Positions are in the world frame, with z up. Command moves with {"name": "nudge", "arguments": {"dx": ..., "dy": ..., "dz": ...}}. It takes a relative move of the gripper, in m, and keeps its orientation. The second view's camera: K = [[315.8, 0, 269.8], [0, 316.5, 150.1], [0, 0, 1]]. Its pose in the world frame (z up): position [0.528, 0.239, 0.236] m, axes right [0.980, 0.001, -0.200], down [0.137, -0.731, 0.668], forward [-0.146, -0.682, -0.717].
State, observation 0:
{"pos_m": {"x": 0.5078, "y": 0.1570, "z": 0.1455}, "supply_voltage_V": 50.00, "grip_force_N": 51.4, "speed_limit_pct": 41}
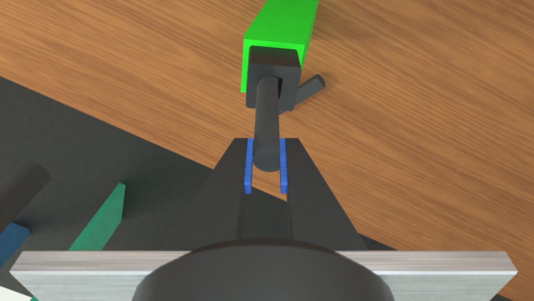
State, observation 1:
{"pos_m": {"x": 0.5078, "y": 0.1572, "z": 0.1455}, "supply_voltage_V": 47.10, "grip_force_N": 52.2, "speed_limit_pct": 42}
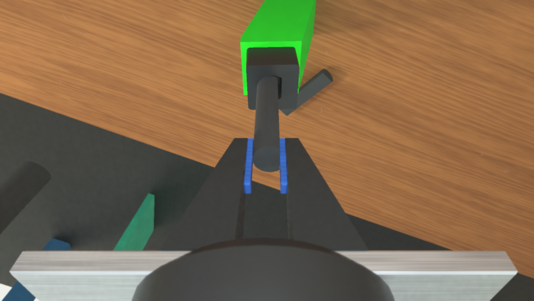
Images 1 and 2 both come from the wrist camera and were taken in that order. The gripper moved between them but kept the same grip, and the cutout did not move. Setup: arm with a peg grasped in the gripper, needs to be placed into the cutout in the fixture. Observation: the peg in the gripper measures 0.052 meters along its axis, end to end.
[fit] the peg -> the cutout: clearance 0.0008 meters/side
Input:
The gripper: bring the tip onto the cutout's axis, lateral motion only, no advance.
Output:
{"name": "nudge", "arguments": {"dx": 0.0014, "dy": -0.0006, "dz": -0.0003}}
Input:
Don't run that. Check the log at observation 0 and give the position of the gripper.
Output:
{"x": 0.5078, "y": 0.1570, "z": 0.1455}
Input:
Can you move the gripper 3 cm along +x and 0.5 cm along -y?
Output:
{"name": "nudge", "arguments": {"dx": 0.0300, "dy": -0.0050, "dz": 0.0000}}
